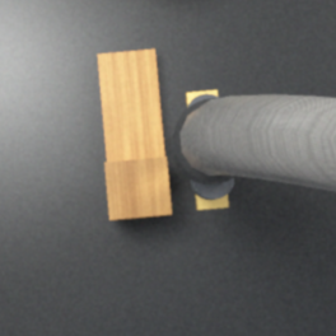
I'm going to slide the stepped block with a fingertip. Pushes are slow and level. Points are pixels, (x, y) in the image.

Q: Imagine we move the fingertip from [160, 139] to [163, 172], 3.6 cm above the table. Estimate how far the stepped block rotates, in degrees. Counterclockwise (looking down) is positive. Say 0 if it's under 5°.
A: -18

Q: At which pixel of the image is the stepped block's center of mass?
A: [136, 162]

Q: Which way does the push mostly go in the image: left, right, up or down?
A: down
